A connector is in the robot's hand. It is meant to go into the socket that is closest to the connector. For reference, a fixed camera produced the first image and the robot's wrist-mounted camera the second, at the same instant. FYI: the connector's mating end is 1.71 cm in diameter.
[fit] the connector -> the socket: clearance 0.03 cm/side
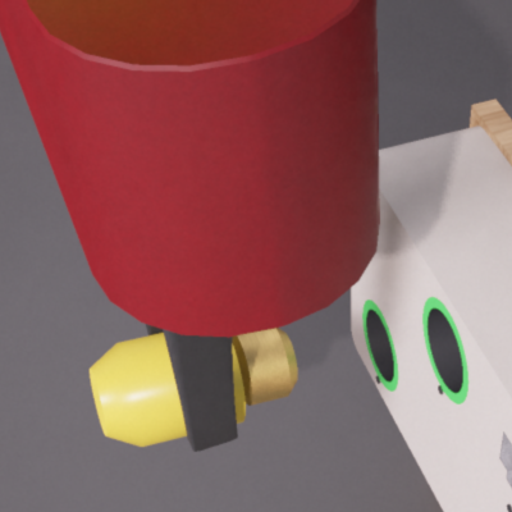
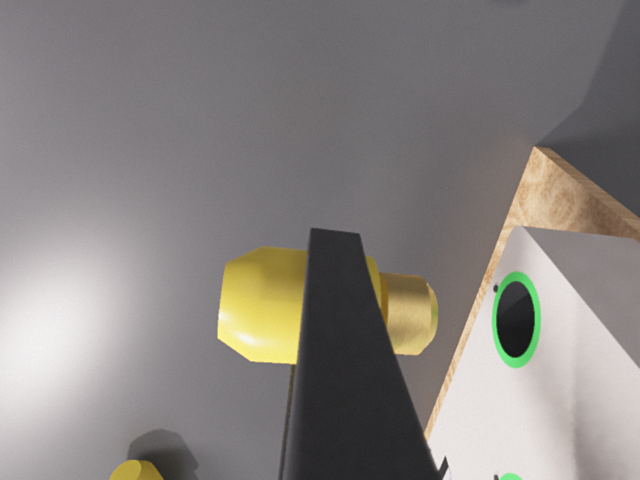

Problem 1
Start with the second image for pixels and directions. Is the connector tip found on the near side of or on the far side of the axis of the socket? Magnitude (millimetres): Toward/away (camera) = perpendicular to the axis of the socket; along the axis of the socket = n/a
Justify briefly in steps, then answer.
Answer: The second image: tip at (427, 315), socket at (514, 319)
The first image: tip at (289, 357), socket at (380, 345)
Let g be the gap along the axis, d the offset away from the second image's camera, and s the offset downward in the second image
s ≈ 1.0 mm
In the second image it looks 17.7 mm out along the axis: 0.88 g + 0.48 d = 17.7
In the first image it looks -2.9 mm across the axis (down is positive): 0.98 d + 0.19 s = -2.9
Solving: g = 21.8 mm, d = -3.2 mm
=> 3.2 mm to the near side
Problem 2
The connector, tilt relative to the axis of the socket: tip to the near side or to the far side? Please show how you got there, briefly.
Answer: If it were straight, the connector would be seen about 71° from end-on
It's seen about 69° from end-on
Its rear end leans 71 - 69 = 2° to the near side, so its tip points to the far side
=> far side
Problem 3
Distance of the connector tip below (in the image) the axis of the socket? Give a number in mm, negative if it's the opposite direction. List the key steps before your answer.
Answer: Tip at (427, 315), socket at (514, 319)
Gap along the axis ≈ 21.8 mm
Pushed straight in, it lands at (521, 324)
Its miss has a component of 4.6 px toward the bottom of the picture
Scale that way ≈ 4.46 px/mm
Offset = 4.6 / 4.46 = 1.0 mm
=> 1.0
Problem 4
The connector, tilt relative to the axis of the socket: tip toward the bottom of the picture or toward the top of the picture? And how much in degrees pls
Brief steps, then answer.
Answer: Tip at (427, 315)
30 mm back along its center line: (291, 305)
If it were straight, that would be at (291, 302)
The difference has a component of 2.3 px toward the bottom of the picture
At about 4.8 px/mm, that's 2.3 / 4.8 = 0.5 mm
Its rear end leans asin(0.5 / 30) = 1° that way, so its tip points toward the top of the picture
=> 1° up
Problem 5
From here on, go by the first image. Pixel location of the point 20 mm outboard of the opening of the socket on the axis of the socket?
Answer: (298, 368)
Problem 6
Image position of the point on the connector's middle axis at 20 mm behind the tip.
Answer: (204, 377)
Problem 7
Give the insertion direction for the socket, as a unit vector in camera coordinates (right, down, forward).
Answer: [0.94, -0.26, 0.20]
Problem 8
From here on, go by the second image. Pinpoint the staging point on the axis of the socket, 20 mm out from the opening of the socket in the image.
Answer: (430, 311)
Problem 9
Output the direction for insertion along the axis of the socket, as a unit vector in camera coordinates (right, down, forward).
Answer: [0.99, 0.11, 0.11]
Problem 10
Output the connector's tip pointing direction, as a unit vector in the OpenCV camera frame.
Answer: [0.98, 0.10, 0.15]
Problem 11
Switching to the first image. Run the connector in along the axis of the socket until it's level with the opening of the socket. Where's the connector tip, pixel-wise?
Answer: (378, 333)
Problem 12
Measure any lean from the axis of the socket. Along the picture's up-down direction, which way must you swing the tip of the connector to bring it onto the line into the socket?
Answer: Upward
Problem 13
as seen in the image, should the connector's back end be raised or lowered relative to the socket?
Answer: it should be lowered.
